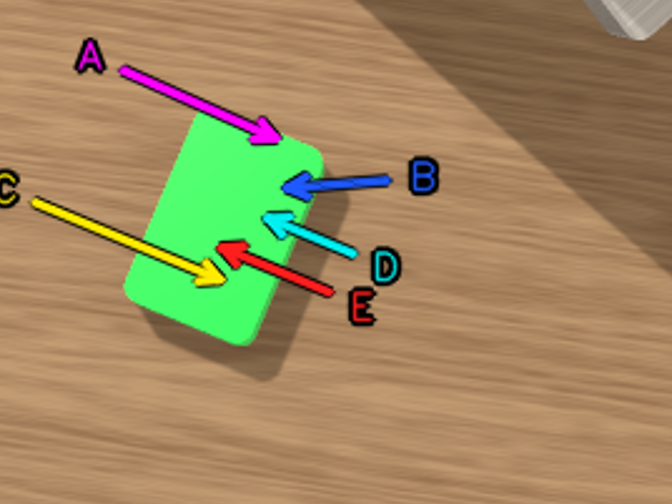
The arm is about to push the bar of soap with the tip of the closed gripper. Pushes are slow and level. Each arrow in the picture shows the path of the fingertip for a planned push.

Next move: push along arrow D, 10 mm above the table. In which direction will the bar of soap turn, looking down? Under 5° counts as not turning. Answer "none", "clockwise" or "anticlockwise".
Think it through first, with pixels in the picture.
The push goes from (353, 253) to (267, 218).
In the picture, it goes mostly left.
The center of mass is at (226, 227).
The push's line passes above the center of mass.
Pushing left, above the center of mass, turns it counterclockwise.
Answer: anticlockwise
